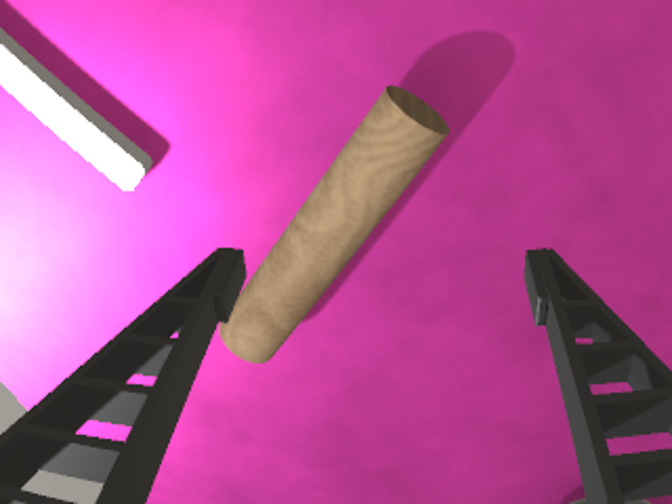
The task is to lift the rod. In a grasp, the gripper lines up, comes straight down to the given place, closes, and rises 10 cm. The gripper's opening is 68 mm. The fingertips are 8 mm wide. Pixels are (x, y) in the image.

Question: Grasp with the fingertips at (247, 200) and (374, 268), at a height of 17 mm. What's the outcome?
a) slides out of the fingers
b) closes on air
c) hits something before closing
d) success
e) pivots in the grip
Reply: d
